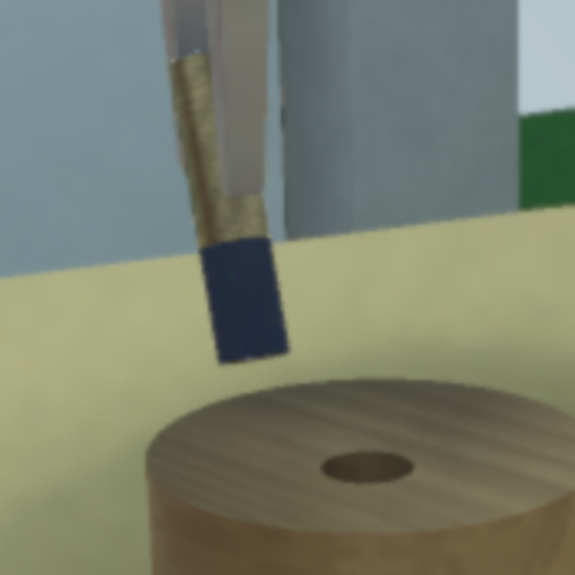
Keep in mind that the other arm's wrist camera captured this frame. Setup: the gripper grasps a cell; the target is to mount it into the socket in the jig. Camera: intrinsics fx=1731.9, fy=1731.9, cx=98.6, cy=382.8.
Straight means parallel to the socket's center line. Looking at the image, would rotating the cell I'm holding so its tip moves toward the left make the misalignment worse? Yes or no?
No

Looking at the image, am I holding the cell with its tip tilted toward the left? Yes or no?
No

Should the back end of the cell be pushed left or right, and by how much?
Right, 8°

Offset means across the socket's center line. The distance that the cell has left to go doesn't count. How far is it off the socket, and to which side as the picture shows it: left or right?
14.6 mm to the left

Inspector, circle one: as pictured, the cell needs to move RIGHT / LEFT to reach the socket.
Right

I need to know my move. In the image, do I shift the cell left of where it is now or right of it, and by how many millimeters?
Right of it, 14.6 mm

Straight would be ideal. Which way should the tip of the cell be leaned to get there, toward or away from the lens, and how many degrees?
Away from the lens, 19°

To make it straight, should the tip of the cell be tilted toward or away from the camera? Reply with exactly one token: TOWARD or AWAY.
AWAY

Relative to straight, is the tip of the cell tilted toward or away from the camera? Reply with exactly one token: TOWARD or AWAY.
TOWARD

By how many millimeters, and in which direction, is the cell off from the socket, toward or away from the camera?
27.9 mm away from the camera
